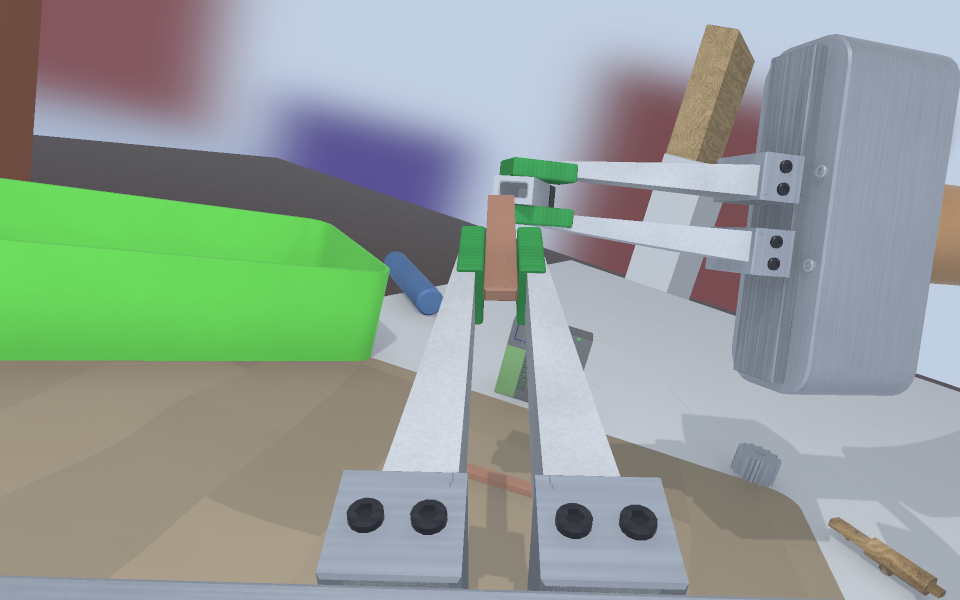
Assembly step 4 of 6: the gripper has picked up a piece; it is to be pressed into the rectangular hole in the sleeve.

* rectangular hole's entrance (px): (513, 189)

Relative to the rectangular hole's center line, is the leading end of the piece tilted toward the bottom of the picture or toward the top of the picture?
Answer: up
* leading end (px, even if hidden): (501, 199)
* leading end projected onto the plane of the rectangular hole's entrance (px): (511, 202)

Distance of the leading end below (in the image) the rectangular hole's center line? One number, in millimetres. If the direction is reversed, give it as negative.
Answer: +4.1

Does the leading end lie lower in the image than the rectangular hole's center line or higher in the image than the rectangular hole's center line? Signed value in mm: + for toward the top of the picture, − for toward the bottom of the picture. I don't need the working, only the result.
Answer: -4.1

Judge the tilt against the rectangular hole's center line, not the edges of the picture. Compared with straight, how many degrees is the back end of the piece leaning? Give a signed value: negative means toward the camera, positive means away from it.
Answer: -23°

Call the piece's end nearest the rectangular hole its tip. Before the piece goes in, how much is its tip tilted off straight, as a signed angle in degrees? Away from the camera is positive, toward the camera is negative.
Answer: +23°
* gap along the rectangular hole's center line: 12.3 mm
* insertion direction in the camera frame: [0.30, -0.07, 0.95]
